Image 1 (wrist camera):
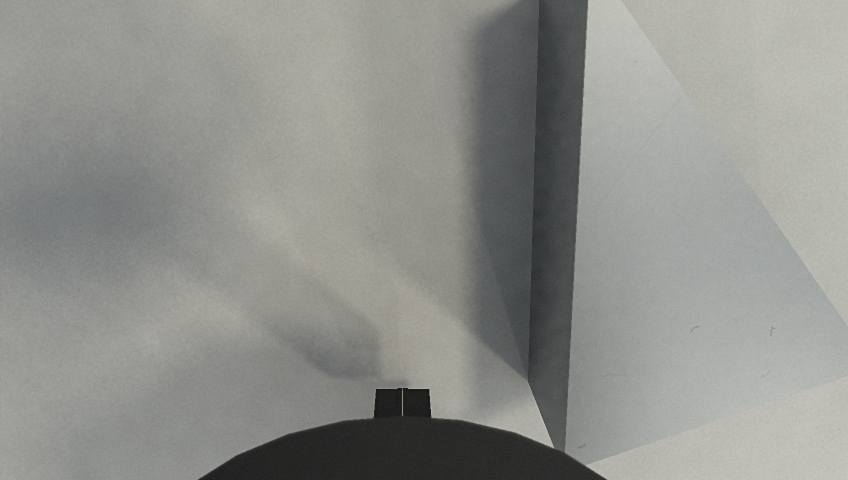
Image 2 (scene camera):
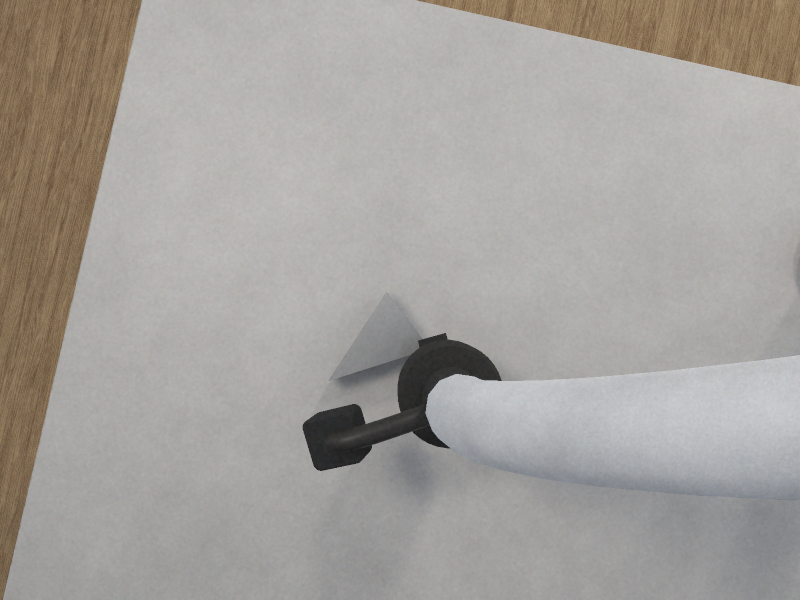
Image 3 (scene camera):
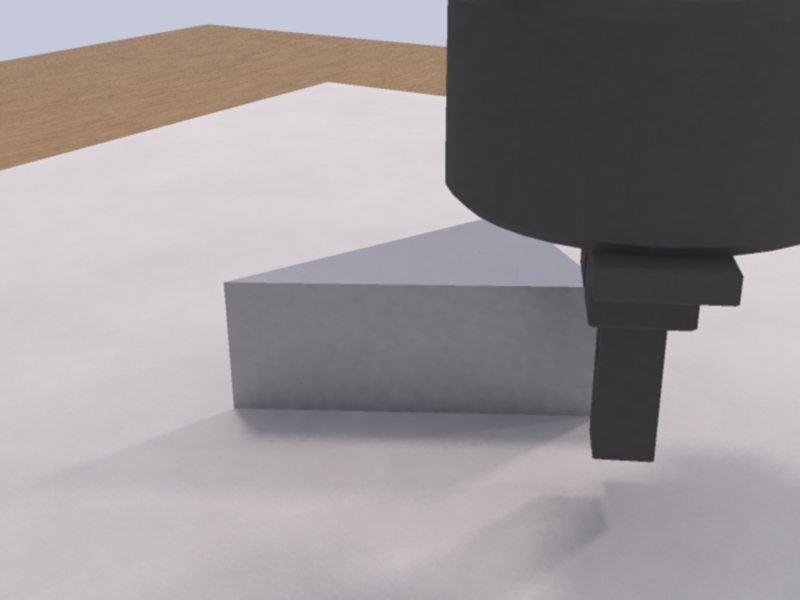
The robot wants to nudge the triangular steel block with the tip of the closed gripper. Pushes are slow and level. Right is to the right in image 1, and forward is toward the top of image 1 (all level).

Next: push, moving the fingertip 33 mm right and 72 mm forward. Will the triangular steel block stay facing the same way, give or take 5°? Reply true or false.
false

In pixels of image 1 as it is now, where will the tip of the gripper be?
(559, 98)

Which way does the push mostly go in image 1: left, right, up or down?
up

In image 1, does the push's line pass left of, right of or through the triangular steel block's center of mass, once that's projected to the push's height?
Left of it
